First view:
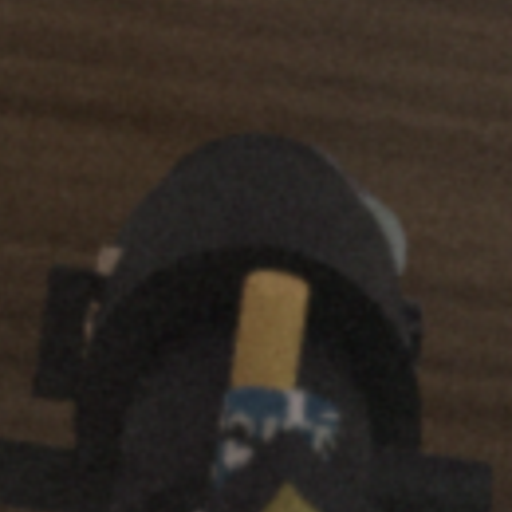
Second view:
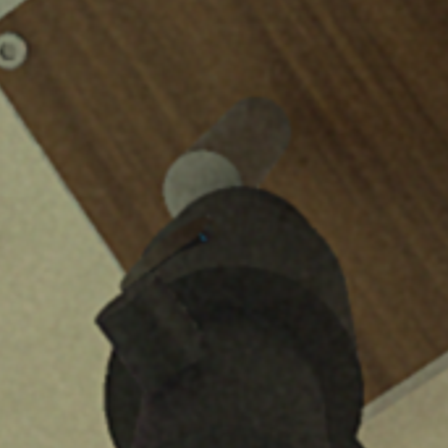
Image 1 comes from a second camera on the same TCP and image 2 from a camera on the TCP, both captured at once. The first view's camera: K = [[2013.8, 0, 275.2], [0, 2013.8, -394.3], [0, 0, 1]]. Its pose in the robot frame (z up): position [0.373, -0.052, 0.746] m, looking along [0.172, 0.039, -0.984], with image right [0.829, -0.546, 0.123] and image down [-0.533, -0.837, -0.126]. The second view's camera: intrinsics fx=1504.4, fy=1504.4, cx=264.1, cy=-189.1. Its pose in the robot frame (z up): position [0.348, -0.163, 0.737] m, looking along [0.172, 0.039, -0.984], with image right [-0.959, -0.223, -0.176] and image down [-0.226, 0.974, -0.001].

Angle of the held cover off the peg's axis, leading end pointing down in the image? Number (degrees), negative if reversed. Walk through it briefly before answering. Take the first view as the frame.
Leading end at (253, 243)
30 mm back along its center line: (249, 356)
If it were straight, that would be at (293, 309)
The difference has a component of 47.0 px down in the image
At about 12.36 px/mm, that's 47.0 / 12.36 = 3.8 mm
Its tail end leans asin(3.8 / 30) = 7° that way, so its leading end points up in the image
Answer: -7

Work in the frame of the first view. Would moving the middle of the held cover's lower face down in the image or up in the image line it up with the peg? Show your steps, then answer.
Leading end at (253, 243), peg at (351, 251)
Gap along the axis ≈ 4.4 mm
Pushed straight on, it lands at (248, 235)
Its miss has a component of 18.1 px up in the image
Scale that way ≈ 10.2 px/mm
Offset = 18.1 / 10.2 = 1.8 mm
Answer: Down

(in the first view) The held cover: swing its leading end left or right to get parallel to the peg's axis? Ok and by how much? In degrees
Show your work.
Leading end at (253, 243)
30 mm back along its center line: (249, 356)
If it were straight, that would be at (293, 309)
The difference has a component of 43.2 px left
At about 11.83 px/mm, that's 43.2 / 11.83 = 3.7 mm
Its tail end leans asin(3.7 / 30) = 7° that way, so its leading end points right
Answer: Left, 7 degrees
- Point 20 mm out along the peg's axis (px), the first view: (386, 292)
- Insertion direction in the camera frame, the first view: [-0.12, 0.13, 0.98]
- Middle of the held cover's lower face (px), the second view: (240, 269)
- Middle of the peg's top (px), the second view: (203, 192)
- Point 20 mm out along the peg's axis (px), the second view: (168, 232)
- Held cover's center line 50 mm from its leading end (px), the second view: (232, 423)
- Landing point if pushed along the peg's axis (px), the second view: (246, 259)
